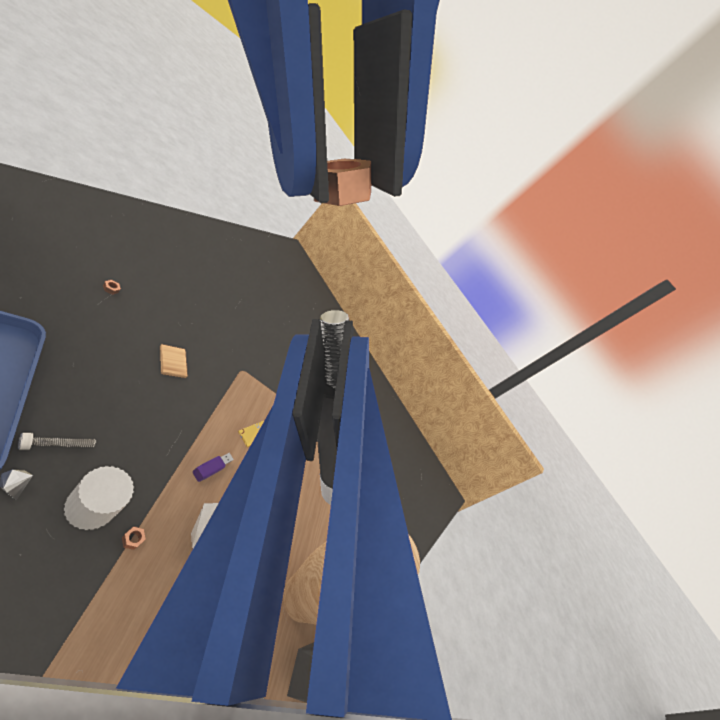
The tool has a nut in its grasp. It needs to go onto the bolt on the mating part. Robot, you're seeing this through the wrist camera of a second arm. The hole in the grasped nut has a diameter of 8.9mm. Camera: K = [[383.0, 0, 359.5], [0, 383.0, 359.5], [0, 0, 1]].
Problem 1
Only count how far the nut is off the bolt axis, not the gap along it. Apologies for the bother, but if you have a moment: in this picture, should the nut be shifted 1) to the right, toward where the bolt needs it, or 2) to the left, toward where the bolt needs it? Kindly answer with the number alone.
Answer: 2
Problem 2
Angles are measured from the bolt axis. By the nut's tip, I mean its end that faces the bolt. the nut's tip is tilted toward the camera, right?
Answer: no
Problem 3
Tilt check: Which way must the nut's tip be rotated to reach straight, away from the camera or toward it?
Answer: The tip must be rotated 3° toward the camera.
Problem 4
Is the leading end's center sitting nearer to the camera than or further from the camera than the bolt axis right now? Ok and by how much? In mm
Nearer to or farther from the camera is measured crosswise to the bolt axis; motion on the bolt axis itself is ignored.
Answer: 2.9 mm further
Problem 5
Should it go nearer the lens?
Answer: Yes
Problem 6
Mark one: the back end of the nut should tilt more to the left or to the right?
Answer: right
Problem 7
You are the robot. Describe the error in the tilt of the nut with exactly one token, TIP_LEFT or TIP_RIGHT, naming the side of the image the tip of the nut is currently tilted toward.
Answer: TIP_RIGHT
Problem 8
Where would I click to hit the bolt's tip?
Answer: (334, 316)
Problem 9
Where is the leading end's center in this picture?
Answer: (343, 197)
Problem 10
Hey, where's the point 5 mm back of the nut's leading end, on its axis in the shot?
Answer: (342, 173)
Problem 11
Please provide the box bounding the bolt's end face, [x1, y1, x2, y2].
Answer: [320, 310, 348, 323]
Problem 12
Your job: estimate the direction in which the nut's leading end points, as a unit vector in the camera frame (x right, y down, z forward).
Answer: [0.04, 0.79, 0.62]
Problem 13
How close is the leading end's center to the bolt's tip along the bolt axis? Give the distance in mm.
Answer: 30.0 mm
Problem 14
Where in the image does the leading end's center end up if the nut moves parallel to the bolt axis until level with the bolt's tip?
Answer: (346, 311)
